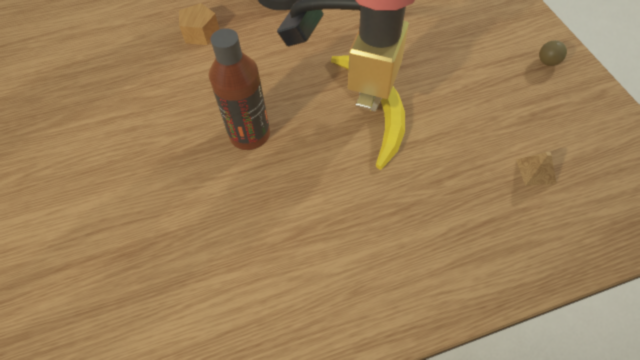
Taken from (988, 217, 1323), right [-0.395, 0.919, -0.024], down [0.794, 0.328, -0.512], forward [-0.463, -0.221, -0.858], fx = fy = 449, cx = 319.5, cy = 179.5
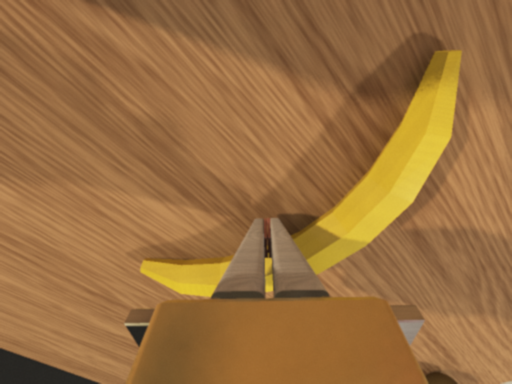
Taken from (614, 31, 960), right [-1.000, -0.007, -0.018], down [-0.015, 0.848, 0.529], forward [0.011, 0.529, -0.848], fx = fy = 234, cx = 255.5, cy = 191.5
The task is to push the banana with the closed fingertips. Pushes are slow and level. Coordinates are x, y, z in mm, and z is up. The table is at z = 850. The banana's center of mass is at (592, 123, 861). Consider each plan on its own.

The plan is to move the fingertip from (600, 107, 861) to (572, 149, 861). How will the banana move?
It slides, and turns clockwise by about 20° (seen from above).

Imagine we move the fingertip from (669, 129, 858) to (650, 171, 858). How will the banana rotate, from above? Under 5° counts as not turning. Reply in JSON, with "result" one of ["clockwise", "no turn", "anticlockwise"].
{"result": "anticlockwise"}
